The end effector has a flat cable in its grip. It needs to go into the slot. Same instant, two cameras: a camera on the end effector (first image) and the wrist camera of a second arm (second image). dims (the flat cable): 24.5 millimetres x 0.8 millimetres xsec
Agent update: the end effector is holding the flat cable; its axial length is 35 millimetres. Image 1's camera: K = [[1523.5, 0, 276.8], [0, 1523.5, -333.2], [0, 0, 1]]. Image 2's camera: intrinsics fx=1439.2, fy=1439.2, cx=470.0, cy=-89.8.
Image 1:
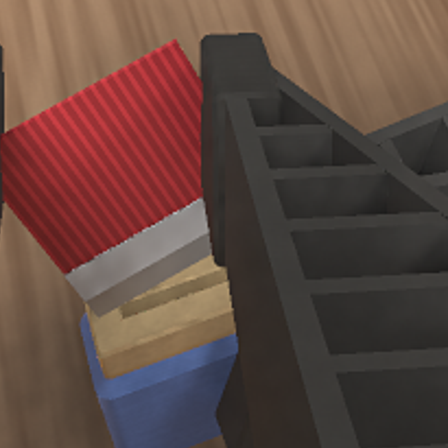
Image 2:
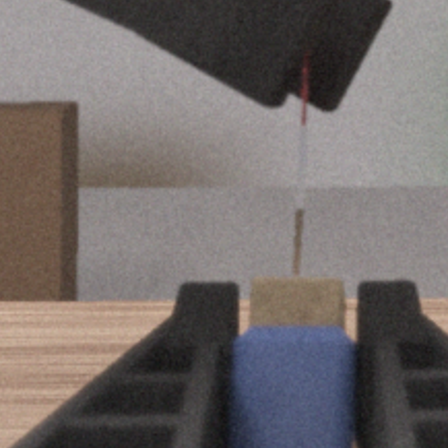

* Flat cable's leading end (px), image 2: (297, 243)

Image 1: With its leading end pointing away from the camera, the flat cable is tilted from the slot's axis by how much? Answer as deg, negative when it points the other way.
1
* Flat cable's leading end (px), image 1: (189, 263)
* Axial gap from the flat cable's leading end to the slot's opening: 5.7 mm
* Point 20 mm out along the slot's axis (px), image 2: (310, 120)
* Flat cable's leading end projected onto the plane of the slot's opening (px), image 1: (197, 290)

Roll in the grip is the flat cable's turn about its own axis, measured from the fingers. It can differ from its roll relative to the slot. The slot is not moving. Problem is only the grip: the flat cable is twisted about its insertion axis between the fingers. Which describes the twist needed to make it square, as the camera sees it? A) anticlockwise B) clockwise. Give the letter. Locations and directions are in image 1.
B

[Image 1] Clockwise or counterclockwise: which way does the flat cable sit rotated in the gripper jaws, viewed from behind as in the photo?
Counterclockwise
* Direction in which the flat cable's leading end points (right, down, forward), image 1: [0.32, 0.73, 0.60]
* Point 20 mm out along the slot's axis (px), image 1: (196, 171)

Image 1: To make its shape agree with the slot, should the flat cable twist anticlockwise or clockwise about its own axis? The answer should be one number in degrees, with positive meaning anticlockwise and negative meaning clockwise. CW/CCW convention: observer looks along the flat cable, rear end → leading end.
-3
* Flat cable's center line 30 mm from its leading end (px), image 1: (90, 122)
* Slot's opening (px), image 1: (221, 274)
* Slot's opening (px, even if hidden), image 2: (303, 290)

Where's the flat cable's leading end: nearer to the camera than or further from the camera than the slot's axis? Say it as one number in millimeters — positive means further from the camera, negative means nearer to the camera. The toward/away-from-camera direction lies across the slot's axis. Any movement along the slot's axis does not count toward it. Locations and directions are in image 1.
-1.2

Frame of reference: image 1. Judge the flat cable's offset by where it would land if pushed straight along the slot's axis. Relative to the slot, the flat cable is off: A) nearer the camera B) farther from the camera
A

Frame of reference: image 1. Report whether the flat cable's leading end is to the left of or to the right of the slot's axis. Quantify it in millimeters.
Left, 3.3 mm
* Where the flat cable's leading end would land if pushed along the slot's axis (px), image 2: (295, 292)
